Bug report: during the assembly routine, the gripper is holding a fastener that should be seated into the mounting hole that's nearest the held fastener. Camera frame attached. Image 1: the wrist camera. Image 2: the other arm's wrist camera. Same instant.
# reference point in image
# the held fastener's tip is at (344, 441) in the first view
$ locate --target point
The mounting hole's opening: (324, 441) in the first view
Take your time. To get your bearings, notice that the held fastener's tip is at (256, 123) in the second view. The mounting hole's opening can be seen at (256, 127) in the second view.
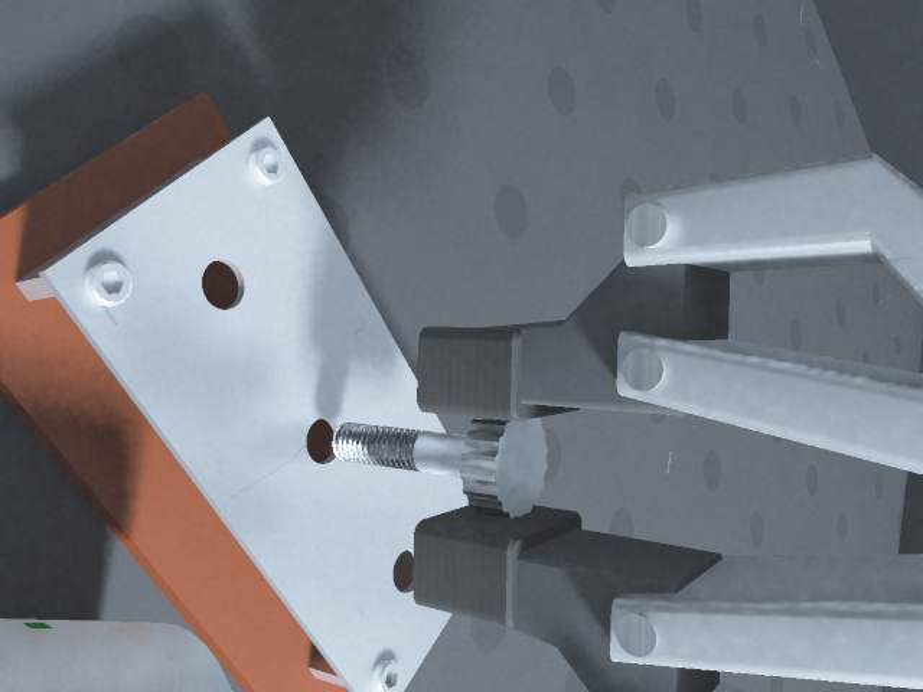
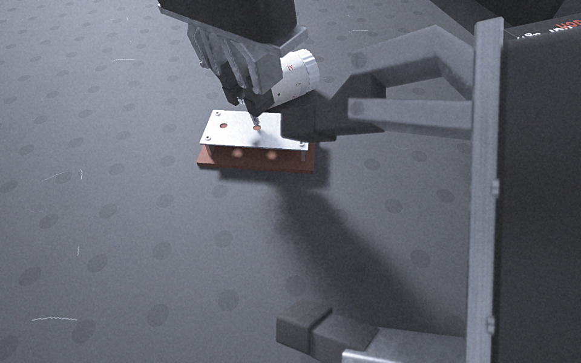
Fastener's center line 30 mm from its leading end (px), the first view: (519, 463)
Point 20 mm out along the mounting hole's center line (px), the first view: (418, 444)
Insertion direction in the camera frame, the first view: [-0.75, 0.06, 0.66]
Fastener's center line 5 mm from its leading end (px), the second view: (254, 118)
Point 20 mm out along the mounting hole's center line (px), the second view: (254, 108)
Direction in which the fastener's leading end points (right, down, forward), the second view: [0.17, 0.57, 0.80]
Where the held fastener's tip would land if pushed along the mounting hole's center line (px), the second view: (257, 127)
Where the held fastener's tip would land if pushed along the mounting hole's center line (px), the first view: (323, 440)

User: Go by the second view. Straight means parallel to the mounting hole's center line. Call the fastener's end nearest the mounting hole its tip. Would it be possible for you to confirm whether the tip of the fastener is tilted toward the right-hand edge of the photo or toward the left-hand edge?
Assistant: It is tilted toward the right-hand edge.

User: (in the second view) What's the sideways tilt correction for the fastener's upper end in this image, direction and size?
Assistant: Right, 9°

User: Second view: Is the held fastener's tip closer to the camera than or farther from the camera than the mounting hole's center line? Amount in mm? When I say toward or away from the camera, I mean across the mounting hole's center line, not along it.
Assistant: 0.0 mm

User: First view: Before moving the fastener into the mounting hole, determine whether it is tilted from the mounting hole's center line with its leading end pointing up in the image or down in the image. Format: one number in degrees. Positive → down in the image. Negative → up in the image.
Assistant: -4
